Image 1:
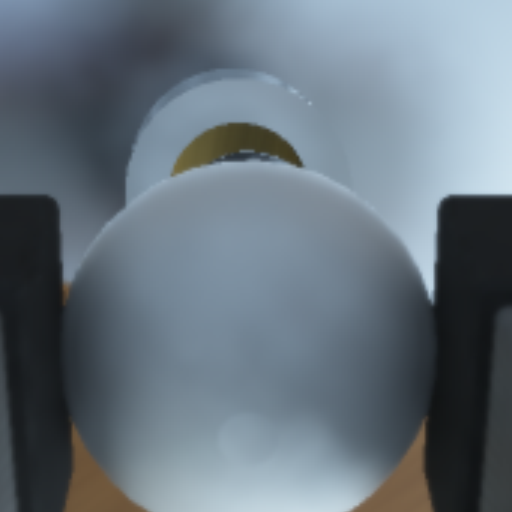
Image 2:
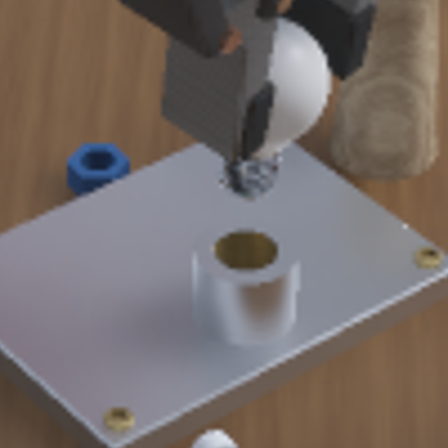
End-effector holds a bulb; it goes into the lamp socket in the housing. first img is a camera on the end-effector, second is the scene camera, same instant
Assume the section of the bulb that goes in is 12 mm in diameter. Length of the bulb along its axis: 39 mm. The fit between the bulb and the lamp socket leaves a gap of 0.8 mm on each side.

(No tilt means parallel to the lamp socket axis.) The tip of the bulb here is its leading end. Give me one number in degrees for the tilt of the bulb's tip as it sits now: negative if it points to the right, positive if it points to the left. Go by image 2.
+6°
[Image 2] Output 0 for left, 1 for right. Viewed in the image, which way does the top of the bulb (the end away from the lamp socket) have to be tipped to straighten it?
0
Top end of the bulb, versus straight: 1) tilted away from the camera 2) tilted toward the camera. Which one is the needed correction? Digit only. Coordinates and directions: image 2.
1
